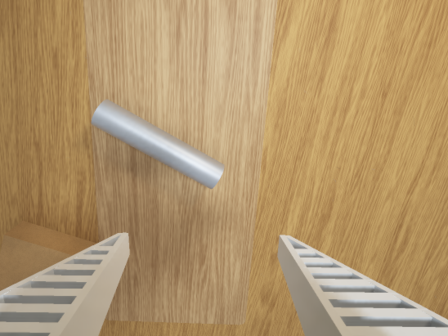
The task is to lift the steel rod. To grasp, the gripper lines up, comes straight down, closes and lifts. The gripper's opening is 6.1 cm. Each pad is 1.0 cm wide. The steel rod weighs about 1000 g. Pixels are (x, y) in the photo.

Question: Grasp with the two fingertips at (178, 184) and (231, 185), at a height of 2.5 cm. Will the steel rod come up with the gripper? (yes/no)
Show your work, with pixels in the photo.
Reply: Way in: clear.
The fingers overlap it by 0.8 cm from their tips.
They meet a corner or a slope.
That's too steep for friction to hold.
Answer: no
